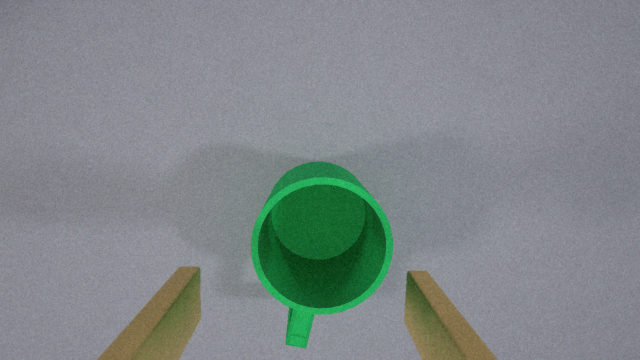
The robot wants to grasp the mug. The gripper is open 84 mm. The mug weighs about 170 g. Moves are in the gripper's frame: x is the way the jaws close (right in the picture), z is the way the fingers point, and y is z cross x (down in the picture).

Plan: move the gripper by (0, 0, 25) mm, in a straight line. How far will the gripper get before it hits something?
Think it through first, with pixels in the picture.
Path of the gripper's tip: (303, 295) to (304, 272)
Height above the table: 113 mm to 88 mm
Nothing is in the way.
Answer: All the way
